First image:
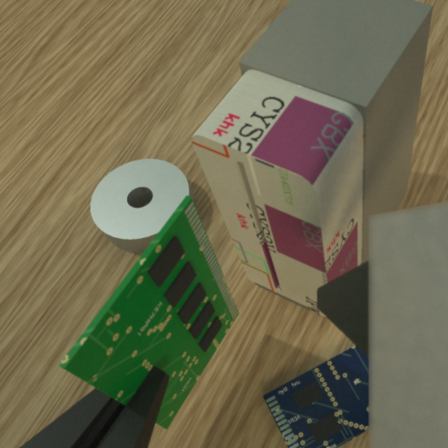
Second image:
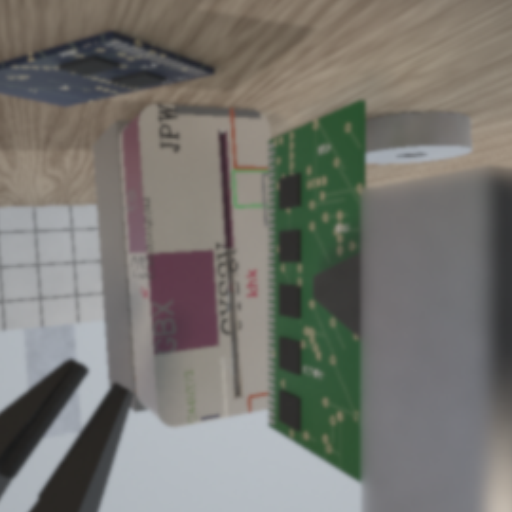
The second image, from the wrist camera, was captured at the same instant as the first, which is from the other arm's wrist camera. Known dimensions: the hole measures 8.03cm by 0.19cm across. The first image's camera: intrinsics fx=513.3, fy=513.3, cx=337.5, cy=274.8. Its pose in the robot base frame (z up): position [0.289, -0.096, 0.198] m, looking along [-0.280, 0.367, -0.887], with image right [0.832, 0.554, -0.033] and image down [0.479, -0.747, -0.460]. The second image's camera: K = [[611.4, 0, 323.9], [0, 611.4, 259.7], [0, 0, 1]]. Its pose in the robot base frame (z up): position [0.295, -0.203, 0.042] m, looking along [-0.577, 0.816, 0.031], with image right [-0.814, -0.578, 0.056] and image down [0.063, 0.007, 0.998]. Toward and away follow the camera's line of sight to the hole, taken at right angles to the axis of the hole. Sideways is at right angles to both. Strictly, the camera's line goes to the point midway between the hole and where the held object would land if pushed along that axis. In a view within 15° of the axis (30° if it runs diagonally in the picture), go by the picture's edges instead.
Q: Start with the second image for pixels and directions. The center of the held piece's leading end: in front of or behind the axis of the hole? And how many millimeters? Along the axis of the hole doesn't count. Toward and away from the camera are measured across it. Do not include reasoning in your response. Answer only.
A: behind, 5 mm
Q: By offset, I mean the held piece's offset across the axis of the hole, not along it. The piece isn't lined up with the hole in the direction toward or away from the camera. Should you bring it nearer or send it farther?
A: Nearer
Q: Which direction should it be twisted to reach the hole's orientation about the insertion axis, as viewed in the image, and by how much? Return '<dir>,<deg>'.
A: counterclockwise,4
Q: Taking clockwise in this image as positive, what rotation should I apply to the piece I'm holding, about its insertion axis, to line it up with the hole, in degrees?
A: -4°
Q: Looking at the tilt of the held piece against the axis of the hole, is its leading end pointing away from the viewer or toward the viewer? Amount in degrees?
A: away, 1 degree
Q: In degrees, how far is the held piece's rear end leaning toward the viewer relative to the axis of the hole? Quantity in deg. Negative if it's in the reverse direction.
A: 1
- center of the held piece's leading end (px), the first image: (218, 266)
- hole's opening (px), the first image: (262, 238)
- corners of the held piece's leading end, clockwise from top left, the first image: (188, 198), (193, 201), (238, 311), (235, 309)
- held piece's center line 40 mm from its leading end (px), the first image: (146, 375)
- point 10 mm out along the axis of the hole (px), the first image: (247, 261)
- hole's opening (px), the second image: (230, 264)
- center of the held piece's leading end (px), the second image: (270, 283)
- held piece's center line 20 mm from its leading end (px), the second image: (301, 285)
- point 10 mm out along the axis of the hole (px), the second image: (243, 265)
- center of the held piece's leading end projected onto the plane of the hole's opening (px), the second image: (246, 281)
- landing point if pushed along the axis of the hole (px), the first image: (247, 225)
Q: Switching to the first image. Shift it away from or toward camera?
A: Away
